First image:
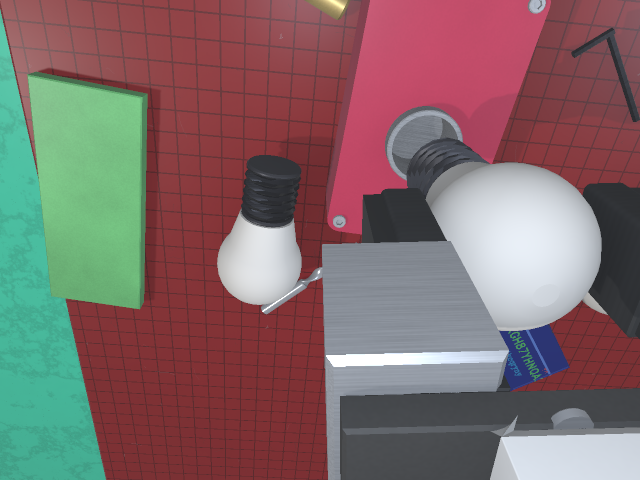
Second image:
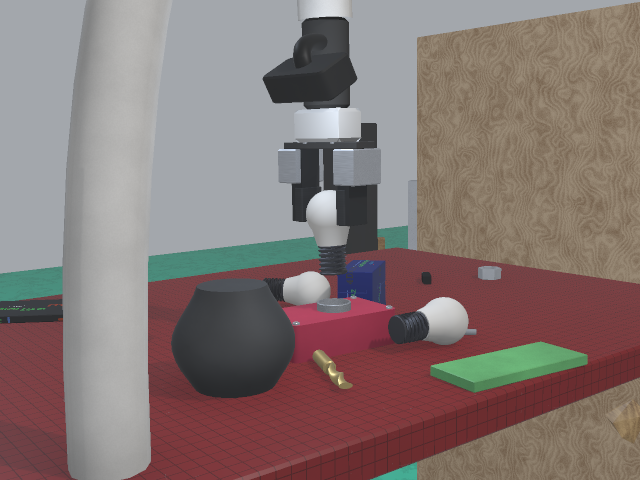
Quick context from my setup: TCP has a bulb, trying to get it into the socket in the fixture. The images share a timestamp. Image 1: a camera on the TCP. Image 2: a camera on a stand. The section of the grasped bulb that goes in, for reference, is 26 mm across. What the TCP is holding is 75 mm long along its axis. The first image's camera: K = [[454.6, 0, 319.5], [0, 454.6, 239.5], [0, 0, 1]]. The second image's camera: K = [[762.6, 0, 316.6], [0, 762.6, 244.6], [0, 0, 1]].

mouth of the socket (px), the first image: [425, 148]
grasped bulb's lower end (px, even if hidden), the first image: [440, 171]
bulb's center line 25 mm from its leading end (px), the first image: [465, 200]
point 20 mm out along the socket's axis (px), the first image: [436, 165]
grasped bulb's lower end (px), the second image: [333, 273]
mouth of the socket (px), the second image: [333, 301]
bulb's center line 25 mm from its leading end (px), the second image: [331, 245]
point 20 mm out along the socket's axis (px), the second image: [333, 279]
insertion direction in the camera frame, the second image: [0.02, 0.99, 0.14]
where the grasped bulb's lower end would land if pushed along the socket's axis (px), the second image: [333, 301]
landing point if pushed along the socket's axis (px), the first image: [425, 148]

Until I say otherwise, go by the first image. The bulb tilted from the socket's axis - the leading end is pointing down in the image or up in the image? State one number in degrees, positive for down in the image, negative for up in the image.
+0.2

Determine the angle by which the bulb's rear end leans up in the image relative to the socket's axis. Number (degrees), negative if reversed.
+0.2

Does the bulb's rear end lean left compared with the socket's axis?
no

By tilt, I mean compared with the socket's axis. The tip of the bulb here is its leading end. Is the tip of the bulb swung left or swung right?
It's swung left.

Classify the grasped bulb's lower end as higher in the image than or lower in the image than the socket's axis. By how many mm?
0 mm

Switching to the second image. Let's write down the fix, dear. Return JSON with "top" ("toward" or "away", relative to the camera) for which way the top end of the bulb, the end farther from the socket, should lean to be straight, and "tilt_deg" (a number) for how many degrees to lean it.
{"top": "toward", "tilt_deg": 2.4}

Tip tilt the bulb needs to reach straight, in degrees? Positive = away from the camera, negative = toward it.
+2.4°
